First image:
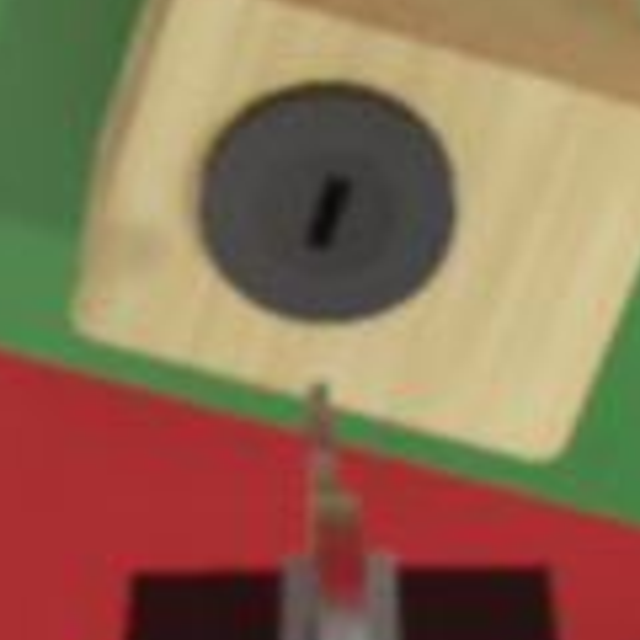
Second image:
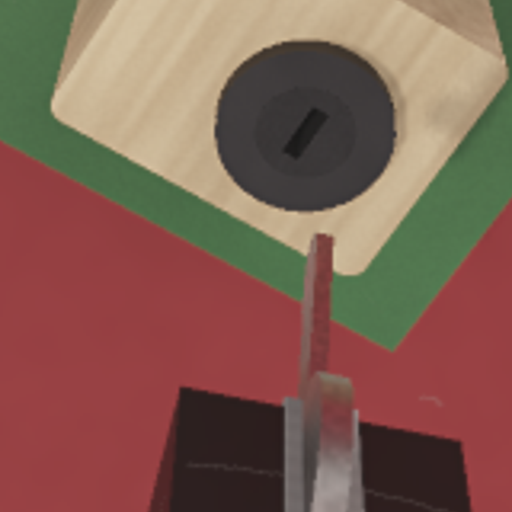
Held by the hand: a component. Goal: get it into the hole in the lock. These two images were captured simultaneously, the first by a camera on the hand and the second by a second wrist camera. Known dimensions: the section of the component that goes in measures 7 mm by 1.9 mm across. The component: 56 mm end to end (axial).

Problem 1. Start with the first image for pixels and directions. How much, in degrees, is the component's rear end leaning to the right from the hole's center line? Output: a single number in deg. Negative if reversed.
+2
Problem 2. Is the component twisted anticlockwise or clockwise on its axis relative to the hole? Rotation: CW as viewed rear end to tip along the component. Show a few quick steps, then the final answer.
Across its tip, its midline runs from (305, 395) to (329, 394)
Matched to the hole, that would run from (306, 391) to (329, 397)
So it's rolled about 19° anticlockwise
=> Anticlockwise
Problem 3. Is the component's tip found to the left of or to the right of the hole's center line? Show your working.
Tip at (317, 394), hole at (328, 213)
Gap along the axis ≈ 26.9 mm
Pushed straight in, it lands at (316, 223)
Its miss has a component of 11.3 px to the left
Scale that way ≈ 11.21 px/mm
Offset = 11.3 / 11.21 = 1.0 mm
=> Left
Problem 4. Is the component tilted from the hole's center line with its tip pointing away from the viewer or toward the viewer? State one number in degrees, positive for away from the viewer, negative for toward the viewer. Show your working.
If it were straight, the component would be seen about 34° from end-on
It's seen about 28° from end-on
Its rear end leans 34 - 28 = 6° toward the viewer, so its tip points away from the viewer
=> +6
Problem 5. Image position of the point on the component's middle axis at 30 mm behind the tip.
(332, 608)
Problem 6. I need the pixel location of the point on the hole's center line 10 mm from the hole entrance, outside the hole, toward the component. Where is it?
(328, 272)
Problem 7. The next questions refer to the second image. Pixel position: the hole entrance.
(305, 133)
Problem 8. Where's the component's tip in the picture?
(319, 242)
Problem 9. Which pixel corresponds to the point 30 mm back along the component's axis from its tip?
(308, 431)
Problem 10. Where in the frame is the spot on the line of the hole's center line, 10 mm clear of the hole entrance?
(306, 172)
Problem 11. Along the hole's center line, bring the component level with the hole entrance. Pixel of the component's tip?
(314, 128)
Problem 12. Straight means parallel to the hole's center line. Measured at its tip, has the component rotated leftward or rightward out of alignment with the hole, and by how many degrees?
Rightward, 3°
